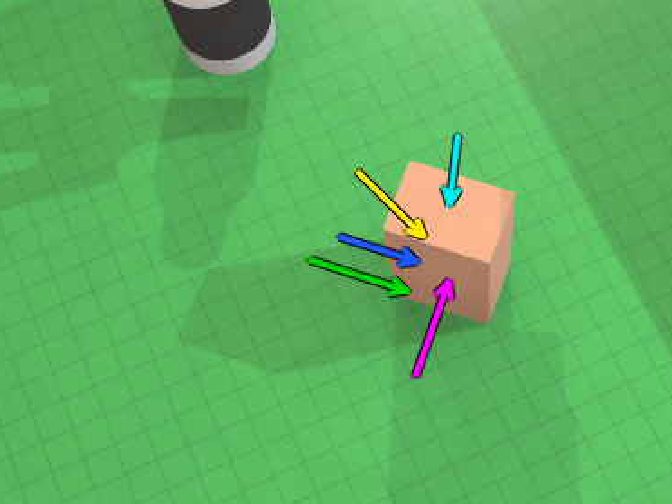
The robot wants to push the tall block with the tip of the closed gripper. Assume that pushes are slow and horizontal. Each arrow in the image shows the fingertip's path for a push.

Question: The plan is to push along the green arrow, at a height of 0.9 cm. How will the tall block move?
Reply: It slides, and turns counterclockwise by about 15° (seen from above).
